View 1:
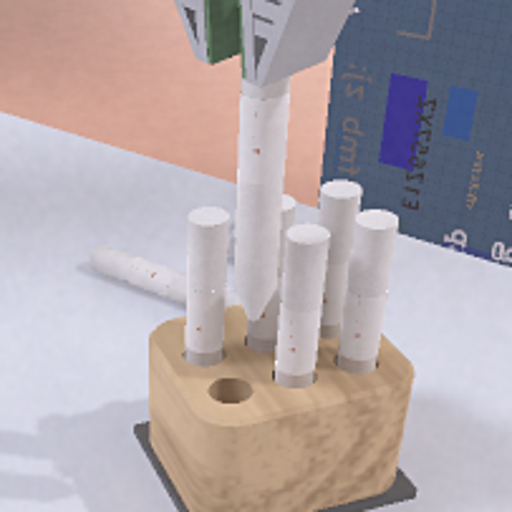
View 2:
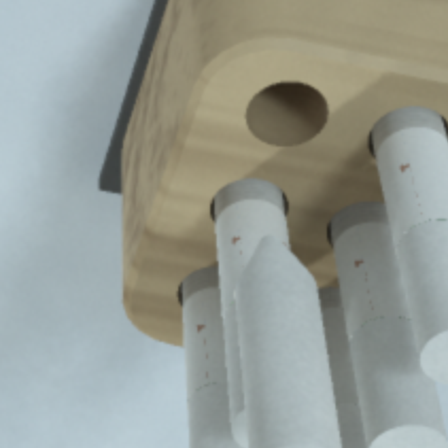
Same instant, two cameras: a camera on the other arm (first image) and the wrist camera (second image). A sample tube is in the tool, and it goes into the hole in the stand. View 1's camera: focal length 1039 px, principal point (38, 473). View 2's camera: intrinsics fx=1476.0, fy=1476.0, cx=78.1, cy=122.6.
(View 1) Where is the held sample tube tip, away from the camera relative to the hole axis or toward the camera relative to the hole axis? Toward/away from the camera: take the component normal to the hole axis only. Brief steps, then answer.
View 1: tip at (253, 318), hole at (230, 390)
View 2: tip at (269, 242), hole at (287, 114)
Let g be the gap along the axis, d the offset away from view 1's camera, and s the offset to the right in view 1
s ≈ 4.4 mm
In view 1 it looks 17.0 mm out along the axis: 0.81 g + 0.59 d - 0.01 s = 17.0
In view 2 it looks -4.3 mm across the axis (right is positive): 0.65 d - 0.76 s = -4.3
Solving: g = 22.1 mm, d = -1.5 mm
Final answer: Toward

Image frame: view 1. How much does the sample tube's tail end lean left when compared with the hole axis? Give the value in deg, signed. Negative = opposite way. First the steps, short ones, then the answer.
Tip at (253, 318)
50 mm back along its center line: (264, 107)
If it were straight, that would be at (267, 106)
The difference has a component of 2.6 px left
At about 5.06 px/mm, that's 2.6 / 5.06 = 0.5 mm
Its tail end leans asin(0.5 / 50) = 1° that way, so its tip points right
Final answer: 1
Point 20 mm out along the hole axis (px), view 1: (233, 322)
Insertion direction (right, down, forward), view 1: [0.08, 0.76, 0.65]
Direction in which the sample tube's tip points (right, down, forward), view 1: [0.09, 0.75, 0.65]
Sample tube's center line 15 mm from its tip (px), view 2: (280, 330)
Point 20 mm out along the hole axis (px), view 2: (301, 215)
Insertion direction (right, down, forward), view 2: [0.02, -0.62, 0.79]
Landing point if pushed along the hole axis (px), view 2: (256, 129)
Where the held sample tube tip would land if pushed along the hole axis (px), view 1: (248, 394)

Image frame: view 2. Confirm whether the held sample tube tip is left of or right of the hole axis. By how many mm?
4.3 mm left

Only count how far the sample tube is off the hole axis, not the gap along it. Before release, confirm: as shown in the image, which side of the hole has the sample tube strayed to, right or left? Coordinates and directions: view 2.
Left
